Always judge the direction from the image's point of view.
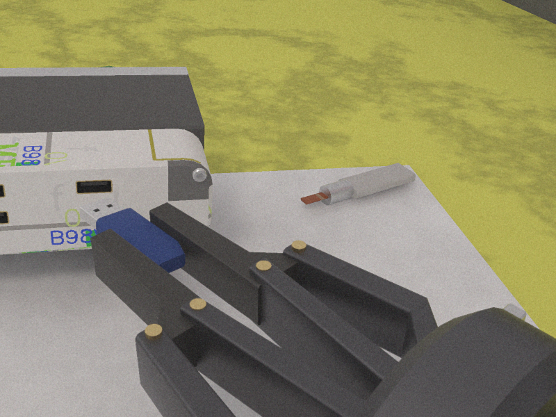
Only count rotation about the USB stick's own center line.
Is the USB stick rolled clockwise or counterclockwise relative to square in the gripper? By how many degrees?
clockwise, 6 degrees
